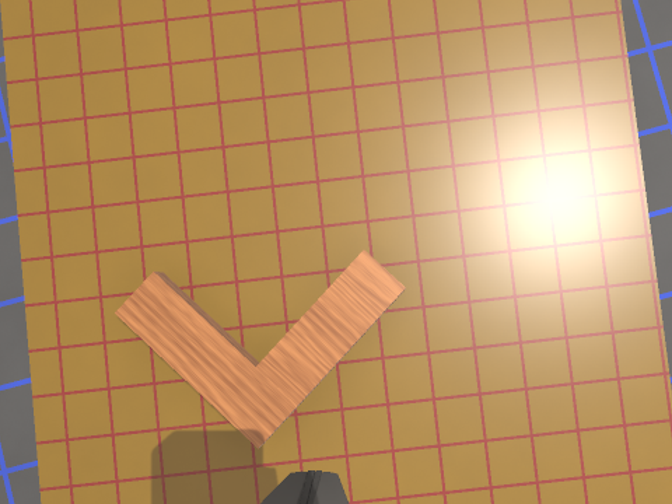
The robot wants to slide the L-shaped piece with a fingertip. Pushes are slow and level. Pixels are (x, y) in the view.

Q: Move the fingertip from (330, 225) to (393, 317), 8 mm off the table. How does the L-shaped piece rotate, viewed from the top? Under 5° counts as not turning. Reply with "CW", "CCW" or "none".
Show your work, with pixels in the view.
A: In the view, it goes mostly down.
The center of mass is at (264, 344).
The push's line passes right of the center of mass.
Pushing down, right of the center of mass, turns it clockwise.
Answer: CW
